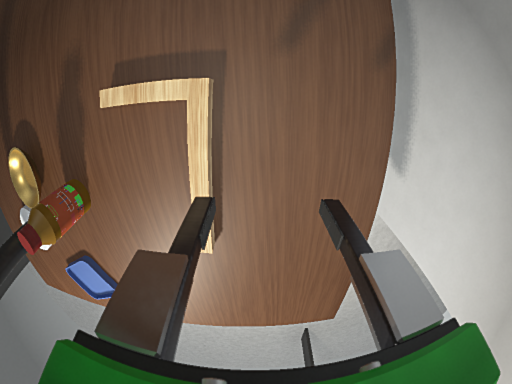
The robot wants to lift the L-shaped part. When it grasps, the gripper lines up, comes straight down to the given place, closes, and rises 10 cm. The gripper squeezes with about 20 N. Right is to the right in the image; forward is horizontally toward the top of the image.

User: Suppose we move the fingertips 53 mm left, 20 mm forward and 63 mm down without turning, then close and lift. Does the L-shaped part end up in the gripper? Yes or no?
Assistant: Yes

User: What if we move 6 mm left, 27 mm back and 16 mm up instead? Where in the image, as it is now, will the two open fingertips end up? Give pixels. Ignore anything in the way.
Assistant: [206, 256] and [309, 258]

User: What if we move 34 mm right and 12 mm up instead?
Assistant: [276, 214] and [376, 214]
